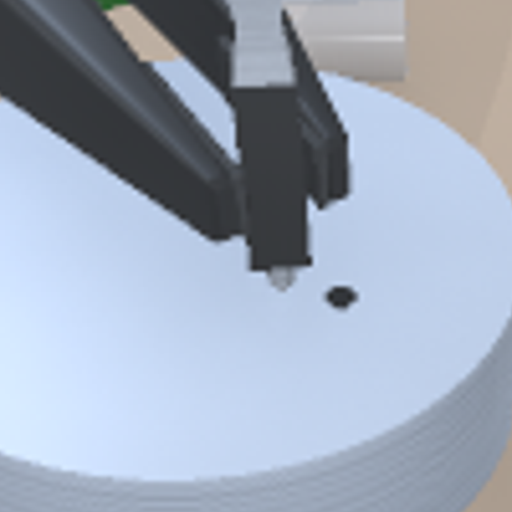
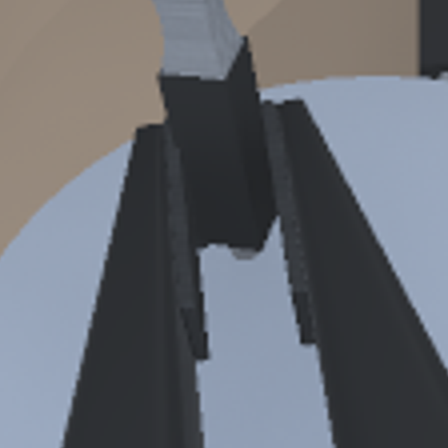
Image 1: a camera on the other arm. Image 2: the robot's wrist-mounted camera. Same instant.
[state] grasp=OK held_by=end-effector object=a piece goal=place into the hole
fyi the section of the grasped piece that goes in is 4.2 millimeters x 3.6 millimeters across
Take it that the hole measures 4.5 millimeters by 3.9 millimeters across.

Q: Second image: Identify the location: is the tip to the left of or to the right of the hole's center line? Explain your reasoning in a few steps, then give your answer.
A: Tip at x=246, y=250, hole at x=197, y=238
Gap along the axis ≈ 1.6 mm
Pushed straight in, it lands at x=248, y=258
Its miss has a component of 43.8 px to the right
Scale that way ≈ 8.25 px/mm
Offset = 43.8 / 8.25 = 5.3 mm
=> right
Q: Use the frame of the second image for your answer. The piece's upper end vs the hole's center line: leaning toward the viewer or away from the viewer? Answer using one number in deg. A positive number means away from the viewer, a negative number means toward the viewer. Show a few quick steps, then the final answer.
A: Tip at x=246, y=250
30 mm back along its center line: x=203, y=63
If it were straight, that would be at x=195, y=61
The difference has a component of 3.5 px toward the viewer
At about 5.86 px/mm, that's 3.5 / 5.86 = 0.6 mm
Its upper end leans asin(0.6 / 30) = 1° that way, so its tip points away from the viewer
=> -1
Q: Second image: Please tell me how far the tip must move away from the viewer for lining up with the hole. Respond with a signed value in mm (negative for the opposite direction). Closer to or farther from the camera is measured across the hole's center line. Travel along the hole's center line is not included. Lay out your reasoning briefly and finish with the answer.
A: The second image: tip at x=246, y=250, hole at x=197, y=238
The first image: tip at x=281, y=279, hole at x=341, y=296
Let g be the gap along the axis, d the offset away from the second image's camera, and s the offset to the right in the second image
s ≈ 5.3 mm
In the second image it looks -2.9 mm out along the axis: 0.7 g + 0.71 d - 0.01 s = -2.9
In the first image it looks 2.3 mm out along the axis: 0.78 g - 0.53 d - 0.35 s = 2.3
Solving: g = 1.6 mm, d = -5.5 mm
=> +5.5
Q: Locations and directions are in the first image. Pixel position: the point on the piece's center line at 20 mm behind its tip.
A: x=270, y=148
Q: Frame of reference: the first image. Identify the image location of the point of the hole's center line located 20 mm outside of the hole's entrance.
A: x=338, y=166
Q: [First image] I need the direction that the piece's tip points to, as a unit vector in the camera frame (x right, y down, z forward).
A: [0.03, 0.67, 0.74]
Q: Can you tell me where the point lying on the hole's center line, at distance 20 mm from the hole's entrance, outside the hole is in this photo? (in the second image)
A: x=162, y=120
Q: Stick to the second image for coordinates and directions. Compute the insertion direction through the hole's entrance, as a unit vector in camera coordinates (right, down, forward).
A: [0.29, 0.73, 0.62]
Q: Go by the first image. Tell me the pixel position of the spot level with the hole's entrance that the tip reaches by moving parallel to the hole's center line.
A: x=282, y=289
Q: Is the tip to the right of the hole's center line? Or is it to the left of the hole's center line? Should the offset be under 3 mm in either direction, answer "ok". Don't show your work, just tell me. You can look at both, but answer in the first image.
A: left
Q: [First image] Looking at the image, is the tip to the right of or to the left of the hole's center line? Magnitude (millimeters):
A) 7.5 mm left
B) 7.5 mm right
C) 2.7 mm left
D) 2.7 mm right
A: A
